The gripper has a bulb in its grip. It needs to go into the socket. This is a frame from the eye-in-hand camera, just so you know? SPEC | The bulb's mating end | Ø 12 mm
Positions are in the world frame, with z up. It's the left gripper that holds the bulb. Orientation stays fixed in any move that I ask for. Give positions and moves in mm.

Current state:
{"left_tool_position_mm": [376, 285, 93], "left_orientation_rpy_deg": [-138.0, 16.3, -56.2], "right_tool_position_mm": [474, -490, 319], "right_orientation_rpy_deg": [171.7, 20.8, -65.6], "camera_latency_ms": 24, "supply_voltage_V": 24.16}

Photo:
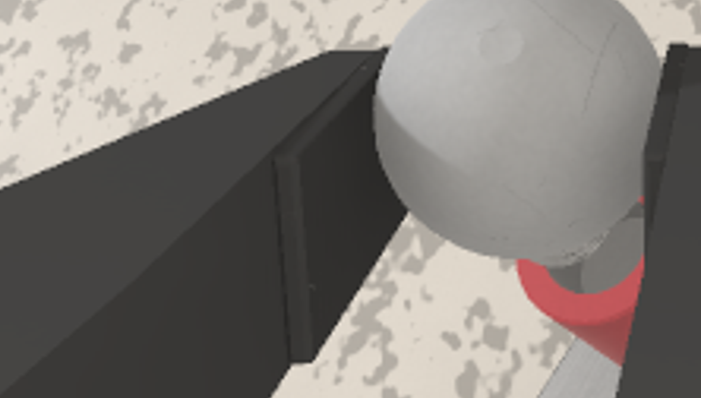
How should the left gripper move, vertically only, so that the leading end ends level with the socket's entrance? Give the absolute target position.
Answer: [376, 285, 83]
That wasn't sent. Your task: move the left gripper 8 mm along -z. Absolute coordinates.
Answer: [376, 285, 85]
